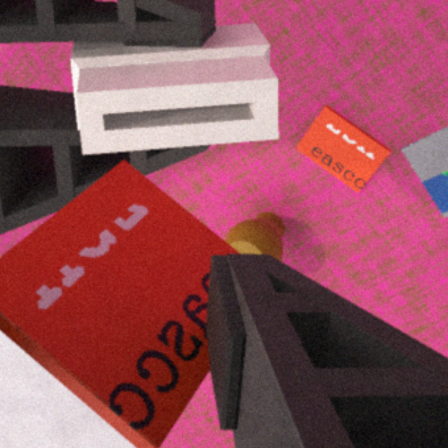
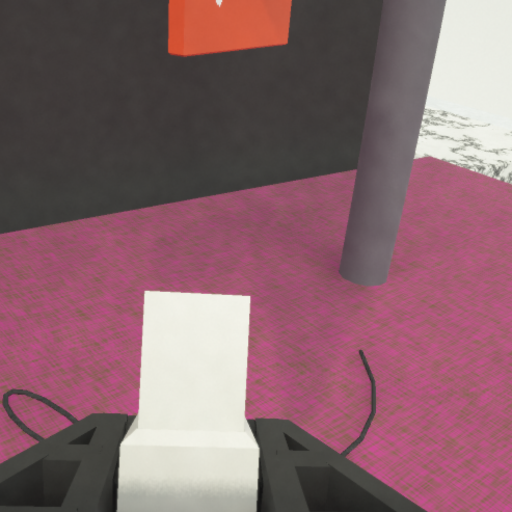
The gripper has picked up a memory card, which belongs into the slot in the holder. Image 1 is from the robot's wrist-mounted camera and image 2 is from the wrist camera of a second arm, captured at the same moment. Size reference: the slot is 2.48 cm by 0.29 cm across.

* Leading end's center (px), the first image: (193, 222)
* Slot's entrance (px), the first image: (179, 116)
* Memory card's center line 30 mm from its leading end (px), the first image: (67, 358)
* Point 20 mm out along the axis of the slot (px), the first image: (190, 165)
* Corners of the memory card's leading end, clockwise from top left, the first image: (124, 159), (271, 276), (262, 287), (117, 170)
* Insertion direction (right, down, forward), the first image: [-0.10, -0.35, 0.93]
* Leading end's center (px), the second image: (234, 49)
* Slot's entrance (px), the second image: (197, 296)
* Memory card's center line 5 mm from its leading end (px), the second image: (236, 5)
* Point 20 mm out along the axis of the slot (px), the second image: (205, 138)
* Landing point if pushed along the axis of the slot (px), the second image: (222, 297)
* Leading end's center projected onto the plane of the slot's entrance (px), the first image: (175, 134)

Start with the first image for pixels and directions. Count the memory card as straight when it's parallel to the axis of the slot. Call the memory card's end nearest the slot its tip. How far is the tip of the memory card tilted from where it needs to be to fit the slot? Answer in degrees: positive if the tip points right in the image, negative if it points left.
+28.9°

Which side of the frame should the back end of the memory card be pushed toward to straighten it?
Right

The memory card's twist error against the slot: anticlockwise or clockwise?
The twist error is clockwise.

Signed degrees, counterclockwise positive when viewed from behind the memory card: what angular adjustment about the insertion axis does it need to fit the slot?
+34.6

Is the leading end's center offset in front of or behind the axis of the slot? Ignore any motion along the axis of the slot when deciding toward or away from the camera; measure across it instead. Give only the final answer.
Behind

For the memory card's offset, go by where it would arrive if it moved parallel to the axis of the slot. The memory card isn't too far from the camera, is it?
Yes, it is.

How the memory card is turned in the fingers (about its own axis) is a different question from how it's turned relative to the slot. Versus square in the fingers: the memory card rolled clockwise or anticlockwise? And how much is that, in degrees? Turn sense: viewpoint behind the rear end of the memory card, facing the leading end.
Clockwise, 27.5 deg

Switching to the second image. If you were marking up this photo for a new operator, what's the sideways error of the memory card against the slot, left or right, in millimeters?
Right, 3.1 mm
